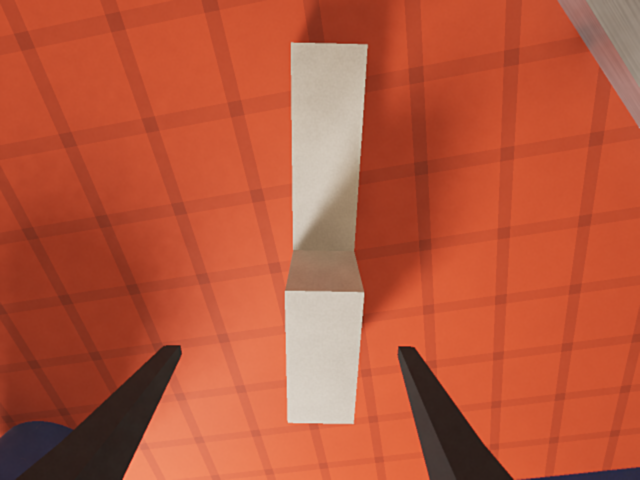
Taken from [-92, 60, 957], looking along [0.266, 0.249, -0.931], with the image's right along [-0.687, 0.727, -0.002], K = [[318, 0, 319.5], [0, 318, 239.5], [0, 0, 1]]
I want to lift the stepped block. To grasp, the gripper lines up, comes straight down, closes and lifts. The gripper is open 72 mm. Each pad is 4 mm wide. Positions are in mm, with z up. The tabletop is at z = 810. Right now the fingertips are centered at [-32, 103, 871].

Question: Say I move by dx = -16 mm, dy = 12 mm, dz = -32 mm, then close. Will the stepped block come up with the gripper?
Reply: Yes.
